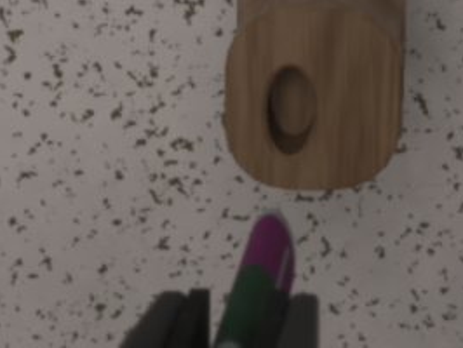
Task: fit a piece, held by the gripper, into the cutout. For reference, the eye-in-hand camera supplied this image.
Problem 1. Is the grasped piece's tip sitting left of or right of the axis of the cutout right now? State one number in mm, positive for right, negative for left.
1.7
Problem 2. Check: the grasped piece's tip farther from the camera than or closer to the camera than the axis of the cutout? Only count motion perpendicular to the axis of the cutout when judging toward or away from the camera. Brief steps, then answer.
Tip at [271, 261], cutout at [289, 112]
Gap along the axis ≈ 61.8 mm
Pushed straight in, it lands at [303, 95]
Its miss has a component of 19.7 px closer to the camera
Scale that way ≈ 5.53 px/mm
Offset = 19.7 / 5.53 = 3.6 mm
Answer: Closer
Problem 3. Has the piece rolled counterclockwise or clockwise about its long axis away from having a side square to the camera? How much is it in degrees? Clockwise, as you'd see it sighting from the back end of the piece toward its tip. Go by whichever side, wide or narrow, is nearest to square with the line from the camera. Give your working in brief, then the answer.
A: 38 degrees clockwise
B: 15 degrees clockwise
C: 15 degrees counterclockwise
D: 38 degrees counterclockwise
Across its tip, its midline runs from [246, 260] to [295, 261]
Square to the camera, that would run from [247, 255] to [294, 267]
So it's rolled about 15° counterclockwise
Answer: C
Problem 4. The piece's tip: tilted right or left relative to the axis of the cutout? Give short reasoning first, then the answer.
Tip at [271, 261]
10 mm back along its center line: [259, 300]
If it were straight, that would be at [263, 301]
The difference has a component of 3.8 px left
At about 8.73 px/mm, that's 3.8 / 8.73 = 0.4 mm
Its back end leans asin(0.4 / 10) = 2° that way, so its tip points right
Answer: Right
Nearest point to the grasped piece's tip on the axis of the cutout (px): [252, 285]
